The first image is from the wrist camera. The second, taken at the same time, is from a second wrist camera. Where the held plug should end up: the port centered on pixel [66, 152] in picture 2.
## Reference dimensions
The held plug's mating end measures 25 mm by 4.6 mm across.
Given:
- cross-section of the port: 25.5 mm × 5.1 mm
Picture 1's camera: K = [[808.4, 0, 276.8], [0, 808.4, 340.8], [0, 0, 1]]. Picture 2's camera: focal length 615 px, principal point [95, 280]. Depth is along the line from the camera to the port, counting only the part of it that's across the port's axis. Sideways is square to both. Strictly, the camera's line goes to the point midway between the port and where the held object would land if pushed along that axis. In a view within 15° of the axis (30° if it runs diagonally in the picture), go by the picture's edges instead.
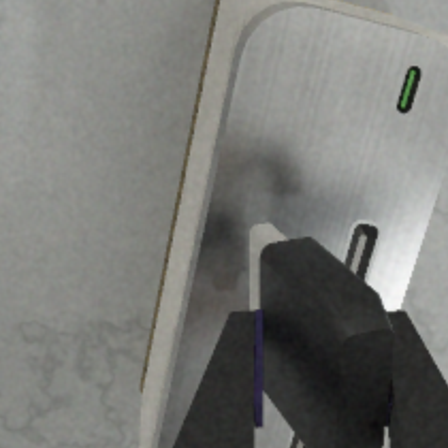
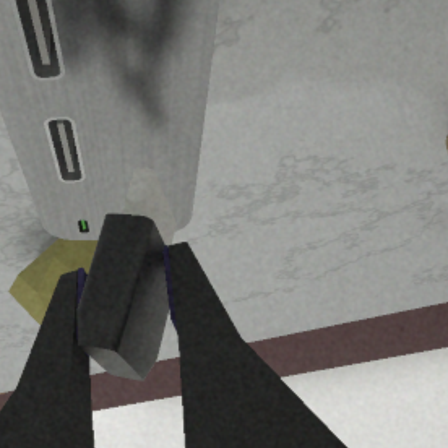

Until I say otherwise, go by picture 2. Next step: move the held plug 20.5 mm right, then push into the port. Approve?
No. That move goes the wrong way. Swing the held plug's tail end 17° right, pivoting on its tip. Roll it 14° clockwise, as seen from its tail end. Move the held plug 20.5 mm left. Then slide it straight in.
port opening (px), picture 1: [350, 283]
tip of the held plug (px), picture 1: [260, 287]
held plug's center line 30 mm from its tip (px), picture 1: [335, 368]
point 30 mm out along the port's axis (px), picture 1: [386, 350]
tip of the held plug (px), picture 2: [157, 198]
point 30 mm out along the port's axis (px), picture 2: [66, 270]
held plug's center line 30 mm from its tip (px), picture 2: [123, 322]
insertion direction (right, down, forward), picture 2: [-0.02, -0.93, 0.37]
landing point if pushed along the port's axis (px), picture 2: [153, 148]
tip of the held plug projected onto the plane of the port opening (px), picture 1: [253, 261]
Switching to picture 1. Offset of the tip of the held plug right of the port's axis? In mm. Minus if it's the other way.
-16.3
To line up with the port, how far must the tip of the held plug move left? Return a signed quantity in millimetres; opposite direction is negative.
-16.3
